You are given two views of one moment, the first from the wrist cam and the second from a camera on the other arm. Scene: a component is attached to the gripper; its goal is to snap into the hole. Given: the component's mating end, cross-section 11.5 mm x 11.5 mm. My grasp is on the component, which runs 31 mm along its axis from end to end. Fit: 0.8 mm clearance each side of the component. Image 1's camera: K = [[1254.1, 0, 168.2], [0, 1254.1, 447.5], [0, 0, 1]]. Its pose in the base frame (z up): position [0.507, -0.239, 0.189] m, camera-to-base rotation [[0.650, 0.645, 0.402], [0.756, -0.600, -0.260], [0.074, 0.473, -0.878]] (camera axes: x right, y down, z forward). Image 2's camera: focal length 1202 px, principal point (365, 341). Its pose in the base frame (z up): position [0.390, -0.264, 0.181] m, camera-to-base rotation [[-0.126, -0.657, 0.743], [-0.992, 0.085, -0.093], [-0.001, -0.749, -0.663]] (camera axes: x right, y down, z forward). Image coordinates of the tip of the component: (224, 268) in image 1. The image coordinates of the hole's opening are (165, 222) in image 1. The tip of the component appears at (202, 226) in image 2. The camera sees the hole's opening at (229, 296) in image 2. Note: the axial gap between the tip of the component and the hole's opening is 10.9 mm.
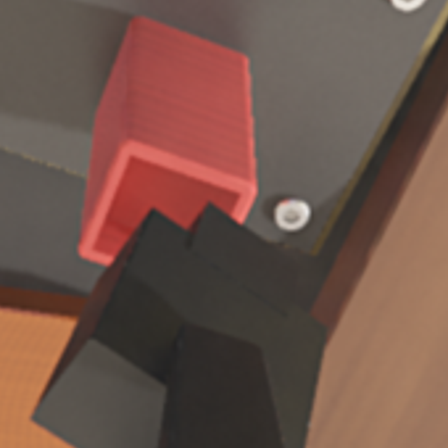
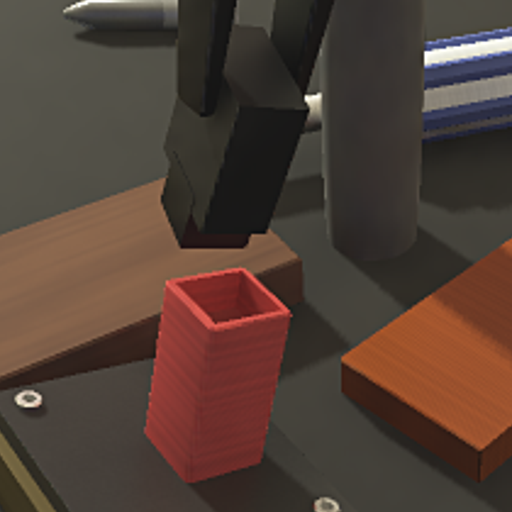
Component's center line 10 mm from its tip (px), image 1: (207, 318)
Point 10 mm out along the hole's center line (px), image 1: (163, 273)
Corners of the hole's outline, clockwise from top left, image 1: (130, 154), (242, 193), (197, 285), (91, 250)
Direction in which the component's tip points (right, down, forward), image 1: [0.20, -0.61, 0.77]
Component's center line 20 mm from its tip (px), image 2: (233, 125)
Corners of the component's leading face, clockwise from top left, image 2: (161, 203), (223, 205), (244, 248), (180, 248)
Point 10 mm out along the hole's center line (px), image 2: (238, 244)
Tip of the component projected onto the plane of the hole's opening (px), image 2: (193, 282)
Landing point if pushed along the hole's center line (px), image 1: (223, 212)

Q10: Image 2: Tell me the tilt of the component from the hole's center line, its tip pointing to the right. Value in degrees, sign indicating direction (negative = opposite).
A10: -6.8

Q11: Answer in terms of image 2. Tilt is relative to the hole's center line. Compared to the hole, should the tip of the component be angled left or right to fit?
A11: Right.

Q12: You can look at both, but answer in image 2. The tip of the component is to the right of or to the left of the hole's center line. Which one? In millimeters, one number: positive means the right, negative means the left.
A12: -6.1

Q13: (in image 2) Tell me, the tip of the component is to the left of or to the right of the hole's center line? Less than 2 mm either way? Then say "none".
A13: Left

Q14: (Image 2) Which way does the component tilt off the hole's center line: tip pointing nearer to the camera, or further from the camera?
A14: Further

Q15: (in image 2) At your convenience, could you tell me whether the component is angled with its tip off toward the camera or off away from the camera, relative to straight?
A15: Away

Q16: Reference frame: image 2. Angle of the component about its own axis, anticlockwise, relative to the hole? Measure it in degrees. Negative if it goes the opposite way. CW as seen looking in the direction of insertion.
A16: -11.5

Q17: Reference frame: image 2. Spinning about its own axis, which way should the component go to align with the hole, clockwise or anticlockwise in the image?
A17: It should go anticlockwise.

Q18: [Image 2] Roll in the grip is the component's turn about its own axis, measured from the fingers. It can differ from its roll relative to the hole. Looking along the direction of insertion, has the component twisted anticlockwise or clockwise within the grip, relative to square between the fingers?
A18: clockwise

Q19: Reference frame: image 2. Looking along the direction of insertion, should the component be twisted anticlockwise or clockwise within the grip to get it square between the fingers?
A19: anticlockwise

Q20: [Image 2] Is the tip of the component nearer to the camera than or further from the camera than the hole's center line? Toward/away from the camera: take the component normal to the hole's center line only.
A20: Further

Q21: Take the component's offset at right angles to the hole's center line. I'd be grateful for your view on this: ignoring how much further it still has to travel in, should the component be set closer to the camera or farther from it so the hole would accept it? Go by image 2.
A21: closer
